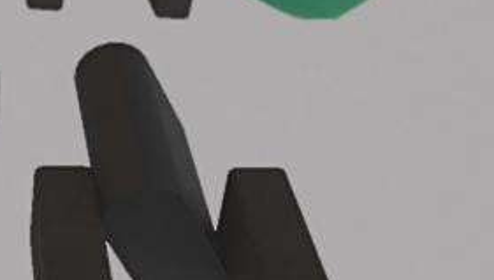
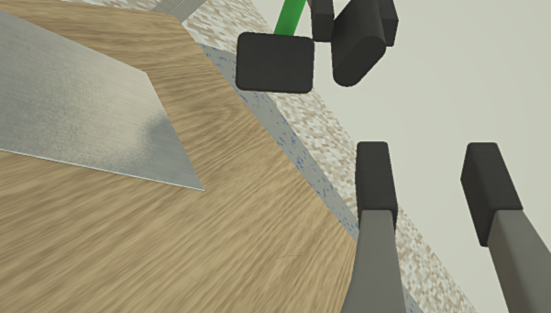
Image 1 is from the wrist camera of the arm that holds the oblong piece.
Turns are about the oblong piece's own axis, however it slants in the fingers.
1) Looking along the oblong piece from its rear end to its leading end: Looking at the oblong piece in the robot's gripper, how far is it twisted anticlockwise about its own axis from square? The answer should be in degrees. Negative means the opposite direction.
30.2
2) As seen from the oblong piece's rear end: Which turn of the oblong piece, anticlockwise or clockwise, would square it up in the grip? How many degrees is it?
clockwise, 30.2 deg
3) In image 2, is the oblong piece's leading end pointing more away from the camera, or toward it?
toward
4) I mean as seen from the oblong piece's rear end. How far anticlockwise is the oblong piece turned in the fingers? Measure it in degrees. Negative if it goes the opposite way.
30.2
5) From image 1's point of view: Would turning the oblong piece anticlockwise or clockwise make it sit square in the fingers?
clockwise
